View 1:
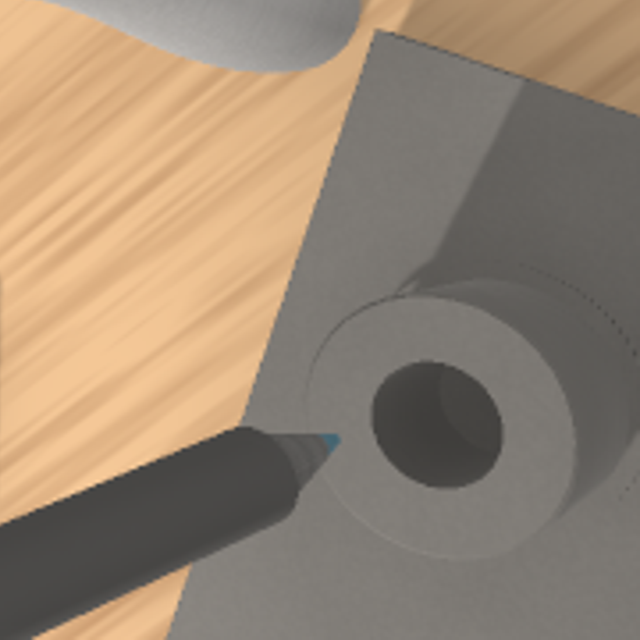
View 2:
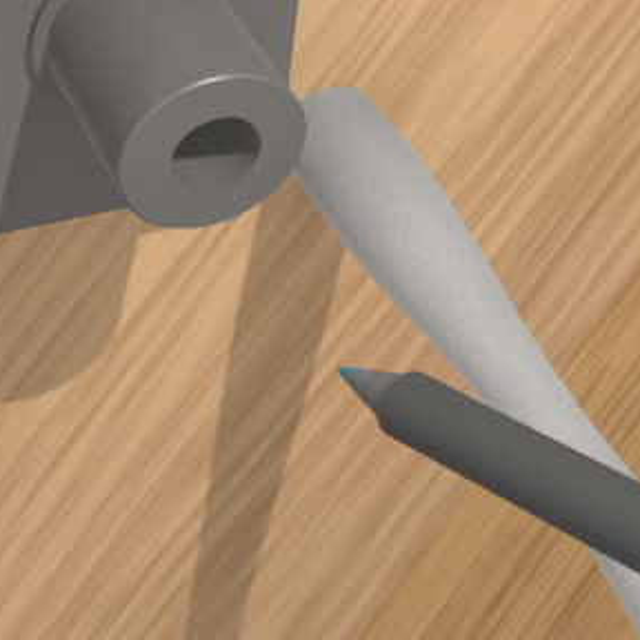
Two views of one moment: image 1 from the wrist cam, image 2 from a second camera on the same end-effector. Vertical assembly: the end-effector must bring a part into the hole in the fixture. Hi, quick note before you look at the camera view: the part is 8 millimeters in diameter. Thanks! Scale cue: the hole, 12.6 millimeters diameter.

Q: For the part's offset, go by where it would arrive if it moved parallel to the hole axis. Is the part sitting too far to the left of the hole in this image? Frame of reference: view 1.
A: No
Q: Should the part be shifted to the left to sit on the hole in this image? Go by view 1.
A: Yes
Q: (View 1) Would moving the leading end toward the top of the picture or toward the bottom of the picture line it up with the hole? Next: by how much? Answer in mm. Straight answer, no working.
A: 2.9 mm down
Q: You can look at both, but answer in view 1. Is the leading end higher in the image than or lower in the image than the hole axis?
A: Higher
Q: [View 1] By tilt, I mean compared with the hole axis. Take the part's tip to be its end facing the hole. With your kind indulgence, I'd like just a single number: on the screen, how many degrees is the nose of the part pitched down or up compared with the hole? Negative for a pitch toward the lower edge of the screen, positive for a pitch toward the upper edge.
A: +10°
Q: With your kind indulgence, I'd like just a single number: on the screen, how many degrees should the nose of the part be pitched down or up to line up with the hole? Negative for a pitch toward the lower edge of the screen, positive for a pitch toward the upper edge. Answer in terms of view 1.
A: -10°
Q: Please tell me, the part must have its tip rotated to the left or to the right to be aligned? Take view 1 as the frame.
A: To the left.
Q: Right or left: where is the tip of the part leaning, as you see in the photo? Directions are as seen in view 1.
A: right
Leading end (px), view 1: (336, 438)
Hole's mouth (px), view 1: (436, 424)
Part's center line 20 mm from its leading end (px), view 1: (193, 501)
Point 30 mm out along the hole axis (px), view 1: (360, 457)
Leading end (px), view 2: (340, 369)
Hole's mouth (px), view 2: (216, 154)
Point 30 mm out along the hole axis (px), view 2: (303, 289)
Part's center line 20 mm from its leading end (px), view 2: (452, 428)
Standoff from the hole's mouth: 41.8 mm
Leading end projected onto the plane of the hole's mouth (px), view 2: (215, 172)
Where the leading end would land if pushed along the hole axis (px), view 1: (445, 395)
